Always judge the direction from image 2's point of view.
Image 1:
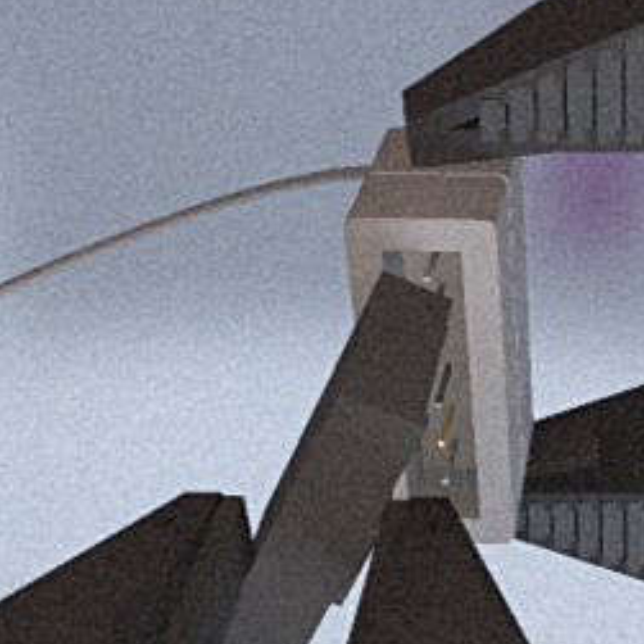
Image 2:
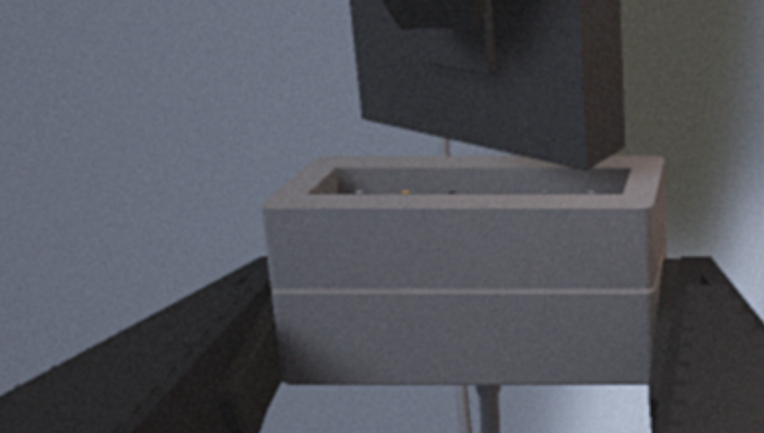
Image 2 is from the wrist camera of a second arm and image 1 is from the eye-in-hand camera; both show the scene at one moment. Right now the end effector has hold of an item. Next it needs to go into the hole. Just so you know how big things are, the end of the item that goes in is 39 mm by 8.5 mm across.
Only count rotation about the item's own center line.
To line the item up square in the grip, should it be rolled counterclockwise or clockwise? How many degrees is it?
27° counterclockwise

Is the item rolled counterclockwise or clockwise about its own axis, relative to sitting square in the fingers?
clockwise
